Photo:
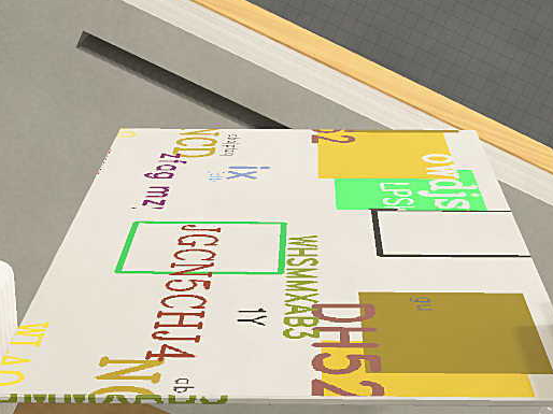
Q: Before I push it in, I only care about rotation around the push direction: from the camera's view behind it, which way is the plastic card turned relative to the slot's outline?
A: Counterclockwise
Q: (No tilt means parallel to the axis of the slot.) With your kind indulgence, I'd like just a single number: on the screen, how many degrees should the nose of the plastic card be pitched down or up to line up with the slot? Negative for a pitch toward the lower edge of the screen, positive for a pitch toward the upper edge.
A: -4°
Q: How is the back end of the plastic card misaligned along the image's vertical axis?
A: Tilted down
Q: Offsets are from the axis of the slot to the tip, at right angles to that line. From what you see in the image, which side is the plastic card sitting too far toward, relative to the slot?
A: The right
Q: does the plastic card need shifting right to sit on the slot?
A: no
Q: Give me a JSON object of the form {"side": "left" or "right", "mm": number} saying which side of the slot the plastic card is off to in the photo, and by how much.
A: {"side": "right", "mm": 9.6}
